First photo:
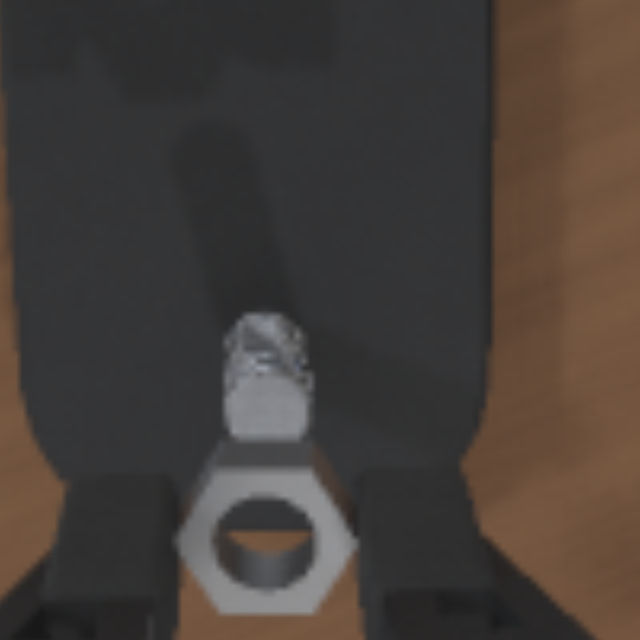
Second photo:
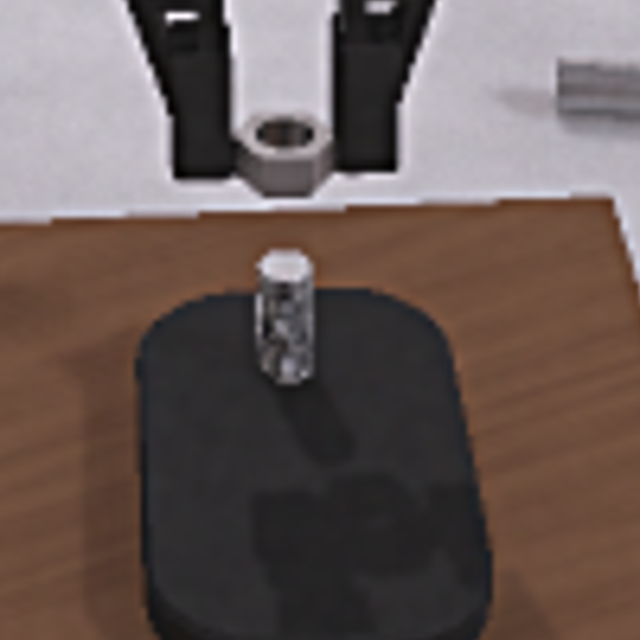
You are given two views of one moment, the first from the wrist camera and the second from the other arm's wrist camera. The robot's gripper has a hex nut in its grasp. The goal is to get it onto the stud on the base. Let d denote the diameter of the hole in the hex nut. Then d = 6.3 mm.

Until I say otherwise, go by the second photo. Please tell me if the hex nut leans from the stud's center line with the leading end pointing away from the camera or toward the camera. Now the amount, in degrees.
toward, 1.6°
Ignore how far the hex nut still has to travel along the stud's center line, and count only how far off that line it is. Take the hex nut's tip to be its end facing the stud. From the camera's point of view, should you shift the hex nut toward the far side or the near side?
The near side
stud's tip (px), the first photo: (268, 413)
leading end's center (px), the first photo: (268, 507)
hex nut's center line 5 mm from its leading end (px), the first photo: (265, 543)
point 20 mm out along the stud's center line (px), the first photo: (271, 538)
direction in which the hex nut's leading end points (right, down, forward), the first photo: [0.06, -0.34, 0.94]
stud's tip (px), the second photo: (285, 265)
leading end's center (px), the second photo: (283, 174)
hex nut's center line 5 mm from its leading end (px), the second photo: (284, 135)
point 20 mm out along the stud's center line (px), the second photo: (282, 112)
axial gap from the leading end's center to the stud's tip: 11 mm
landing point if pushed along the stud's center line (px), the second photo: (284, 253)
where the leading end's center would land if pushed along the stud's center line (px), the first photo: (267, 445)
